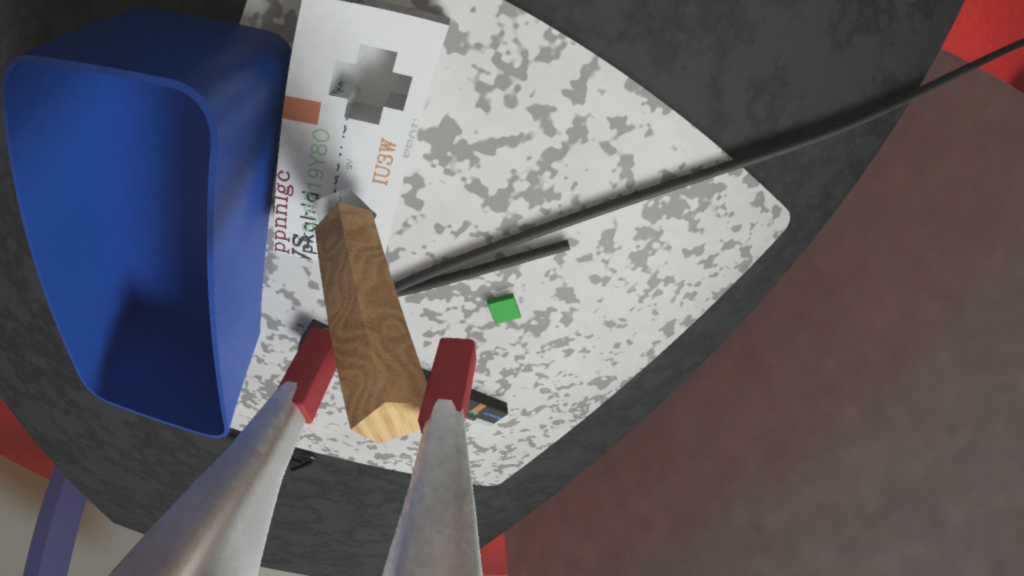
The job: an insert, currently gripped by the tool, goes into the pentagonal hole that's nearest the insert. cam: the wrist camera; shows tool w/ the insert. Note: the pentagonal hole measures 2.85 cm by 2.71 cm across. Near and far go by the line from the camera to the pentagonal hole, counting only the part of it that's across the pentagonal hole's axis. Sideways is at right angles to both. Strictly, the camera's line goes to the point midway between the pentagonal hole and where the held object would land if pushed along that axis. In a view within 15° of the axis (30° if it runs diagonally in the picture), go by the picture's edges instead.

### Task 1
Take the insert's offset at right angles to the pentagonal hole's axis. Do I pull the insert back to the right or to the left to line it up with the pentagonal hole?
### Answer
left

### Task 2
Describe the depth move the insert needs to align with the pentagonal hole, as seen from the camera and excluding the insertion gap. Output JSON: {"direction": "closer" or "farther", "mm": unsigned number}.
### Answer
{"direction": "farther", "mm": 4.2}

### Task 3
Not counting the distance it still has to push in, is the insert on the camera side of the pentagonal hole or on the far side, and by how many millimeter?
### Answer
On the camera side, 4.2 mm.

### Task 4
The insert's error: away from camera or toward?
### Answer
Toward the camera.

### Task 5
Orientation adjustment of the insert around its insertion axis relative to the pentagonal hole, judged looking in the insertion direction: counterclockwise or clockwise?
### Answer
clockwise

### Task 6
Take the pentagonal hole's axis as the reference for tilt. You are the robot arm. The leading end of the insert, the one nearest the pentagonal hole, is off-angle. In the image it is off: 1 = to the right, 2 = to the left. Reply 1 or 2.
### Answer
2
